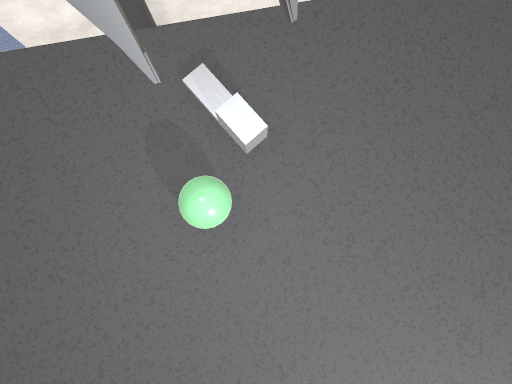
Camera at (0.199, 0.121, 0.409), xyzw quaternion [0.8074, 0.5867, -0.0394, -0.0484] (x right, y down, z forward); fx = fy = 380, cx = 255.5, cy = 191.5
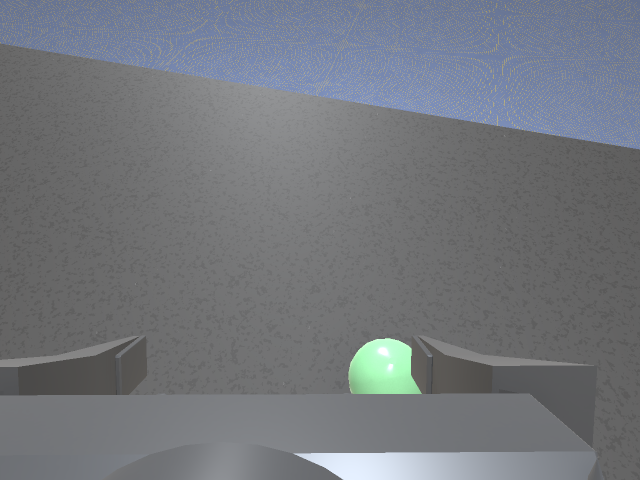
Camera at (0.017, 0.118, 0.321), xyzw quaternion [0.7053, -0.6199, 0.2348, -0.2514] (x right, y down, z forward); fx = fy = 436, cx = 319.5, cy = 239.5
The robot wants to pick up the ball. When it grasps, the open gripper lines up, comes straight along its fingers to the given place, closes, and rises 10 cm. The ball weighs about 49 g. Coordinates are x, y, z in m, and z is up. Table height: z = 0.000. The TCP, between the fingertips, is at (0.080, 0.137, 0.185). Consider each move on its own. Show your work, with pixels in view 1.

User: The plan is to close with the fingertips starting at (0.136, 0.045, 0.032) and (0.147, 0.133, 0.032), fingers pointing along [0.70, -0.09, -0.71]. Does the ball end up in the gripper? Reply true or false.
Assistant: Open fingertips: (167, 202) and (253, 186)
Their height above the table: 0.032 m
Way in: clear.
The fingers overlap it by 0.019 m from their tips.
Width at the pads: 0.050 m
Once gripped, the pads press on it about 20° from head-on.
Weight: about 49 g
Center of mass: (205, 202)
The pads can hold that.
Answer: true

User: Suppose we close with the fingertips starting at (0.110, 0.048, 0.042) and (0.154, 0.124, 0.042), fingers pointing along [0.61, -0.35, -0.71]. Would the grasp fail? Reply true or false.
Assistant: Open fingertips: (159, 175) and (247, 194)
Their height above the table: 0.042 m
Way in: clear.
The fingers overlap it by 0.005 m from their tips.
They meet a corner or a slope.
That's too steep for friction to hold.
Answer: true
